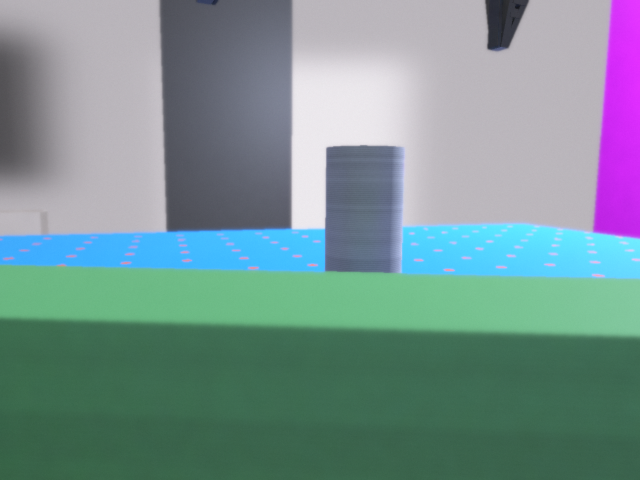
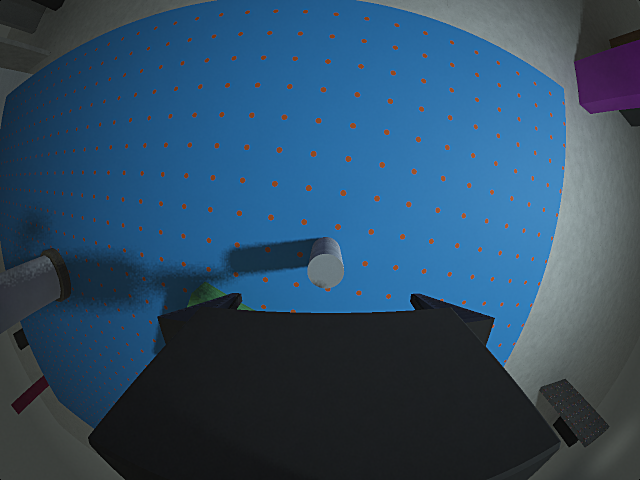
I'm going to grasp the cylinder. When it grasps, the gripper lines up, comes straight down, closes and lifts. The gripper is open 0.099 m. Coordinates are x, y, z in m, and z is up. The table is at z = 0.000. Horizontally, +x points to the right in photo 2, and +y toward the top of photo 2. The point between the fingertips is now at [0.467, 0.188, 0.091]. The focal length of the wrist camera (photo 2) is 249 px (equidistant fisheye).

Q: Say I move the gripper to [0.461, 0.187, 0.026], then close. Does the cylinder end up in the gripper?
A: Yes.

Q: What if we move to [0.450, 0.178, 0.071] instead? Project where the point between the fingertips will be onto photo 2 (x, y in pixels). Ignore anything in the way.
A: [299, 299]

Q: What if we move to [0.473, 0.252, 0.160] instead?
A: [349, 182]

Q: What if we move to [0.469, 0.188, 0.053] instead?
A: [328, 274]

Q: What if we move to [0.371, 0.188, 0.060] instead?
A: [197, 275]

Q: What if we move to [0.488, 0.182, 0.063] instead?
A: [356, 288]

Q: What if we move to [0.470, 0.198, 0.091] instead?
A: [330, 282]

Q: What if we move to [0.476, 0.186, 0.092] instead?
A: [342, 303]

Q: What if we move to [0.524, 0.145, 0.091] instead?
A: [410, 353]
